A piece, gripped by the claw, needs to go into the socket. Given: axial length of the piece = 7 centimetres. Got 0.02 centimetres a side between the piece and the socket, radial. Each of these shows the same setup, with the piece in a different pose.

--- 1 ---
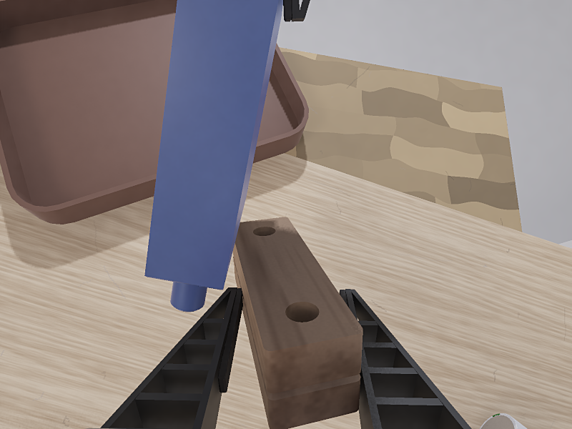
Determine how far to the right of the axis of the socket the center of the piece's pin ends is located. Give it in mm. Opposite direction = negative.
-20.5
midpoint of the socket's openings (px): (279, 263)

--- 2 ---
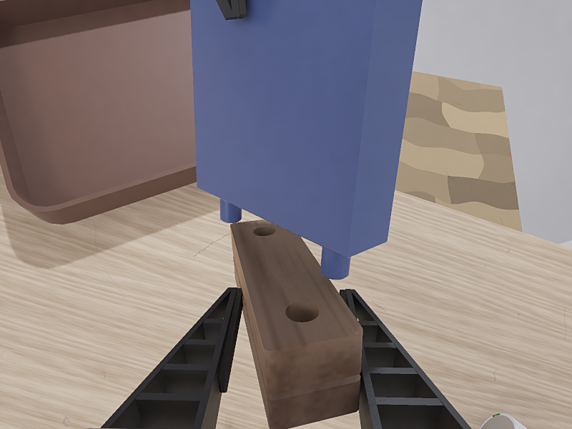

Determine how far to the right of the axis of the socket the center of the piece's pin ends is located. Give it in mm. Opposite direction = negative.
-1.0
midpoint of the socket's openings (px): (279, 263)

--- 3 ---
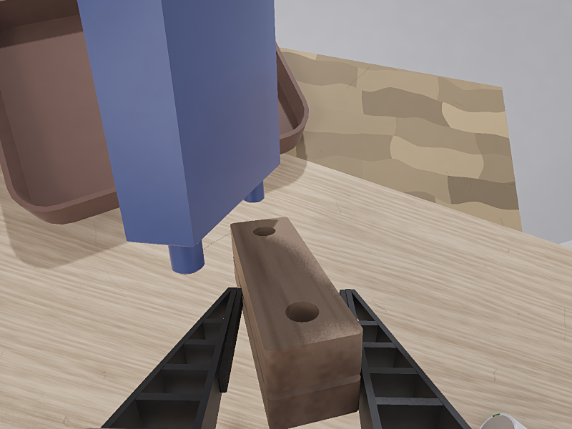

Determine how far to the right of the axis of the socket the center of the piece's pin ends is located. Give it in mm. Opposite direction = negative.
-13.9
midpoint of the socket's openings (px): (279, 263)

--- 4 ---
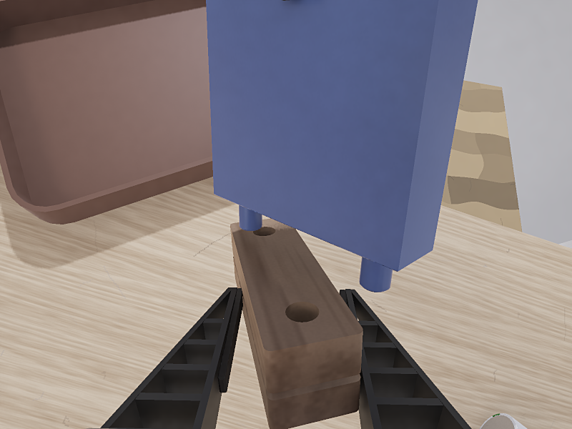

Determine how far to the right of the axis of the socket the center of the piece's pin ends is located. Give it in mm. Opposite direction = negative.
6.9
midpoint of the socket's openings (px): (279, 263)

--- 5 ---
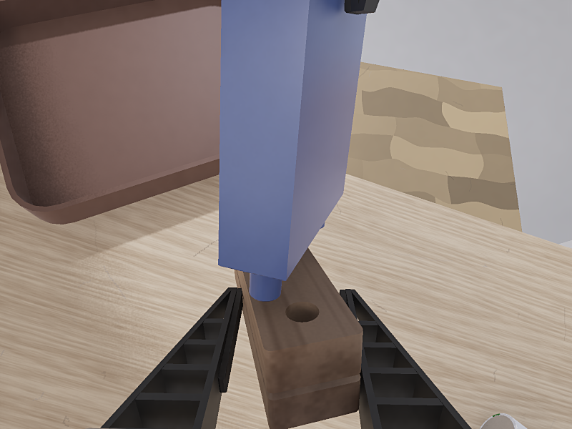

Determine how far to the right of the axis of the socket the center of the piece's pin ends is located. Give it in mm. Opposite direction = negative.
4.3
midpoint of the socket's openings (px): (279, 263)

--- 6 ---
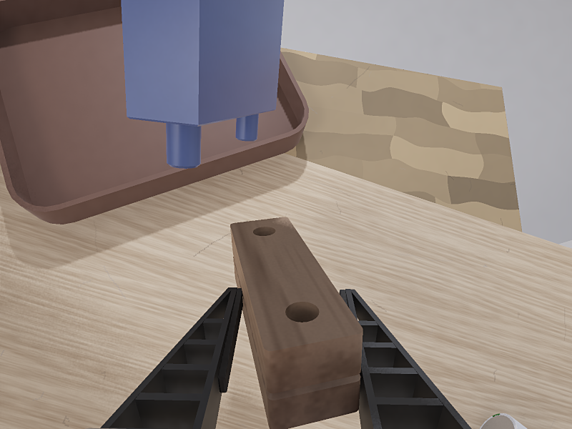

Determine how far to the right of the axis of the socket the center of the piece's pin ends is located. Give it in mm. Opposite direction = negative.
-14.0
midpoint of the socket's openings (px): (279, 263)

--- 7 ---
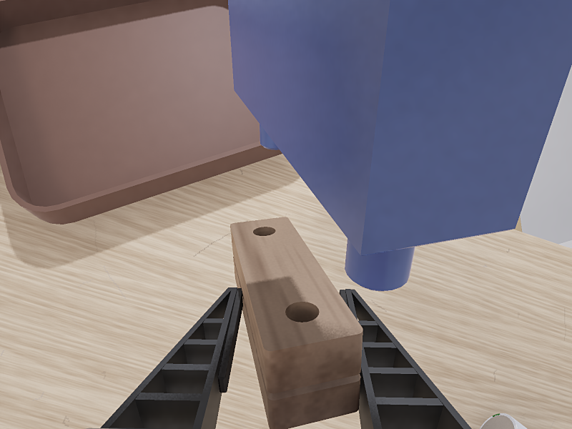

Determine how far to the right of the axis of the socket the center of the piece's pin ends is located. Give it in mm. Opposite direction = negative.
7.2
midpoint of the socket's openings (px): (279, 263)

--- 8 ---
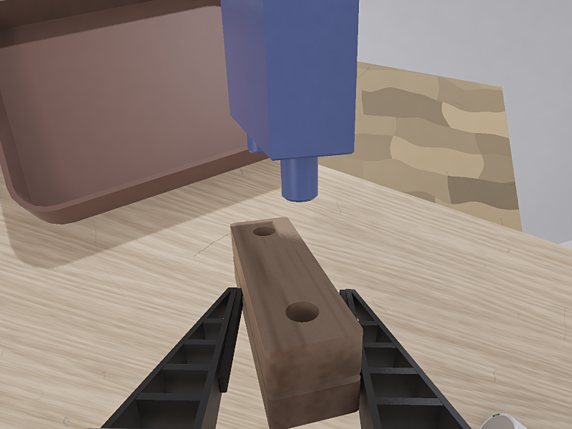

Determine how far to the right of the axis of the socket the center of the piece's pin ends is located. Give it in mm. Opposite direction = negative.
0.0
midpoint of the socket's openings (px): (279, 263)
